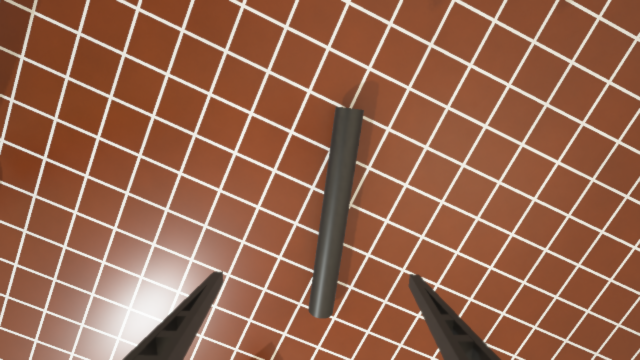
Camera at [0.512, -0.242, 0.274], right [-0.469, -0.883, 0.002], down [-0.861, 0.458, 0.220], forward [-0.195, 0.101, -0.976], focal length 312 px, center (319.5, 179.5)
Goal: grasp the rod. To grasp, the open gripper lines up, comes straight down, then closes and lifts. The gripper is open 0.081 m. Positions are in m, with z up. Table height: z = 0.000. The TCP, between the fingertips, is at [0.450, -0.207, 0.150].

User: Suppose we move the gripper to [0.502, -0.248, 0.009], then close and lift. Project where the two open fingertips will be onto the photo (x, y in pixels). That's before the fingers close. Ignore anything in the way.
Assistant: [282, 116] and [380, 117]

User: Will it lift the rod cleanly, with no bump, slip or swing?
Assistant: Yes

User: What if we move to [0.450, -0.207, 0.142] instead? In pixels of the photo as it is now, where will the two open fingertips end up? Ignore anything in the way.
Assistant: [228, 268] and [404, 271]

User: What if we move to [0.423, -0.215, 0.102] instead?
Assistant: [281, 264] and [415, 266]
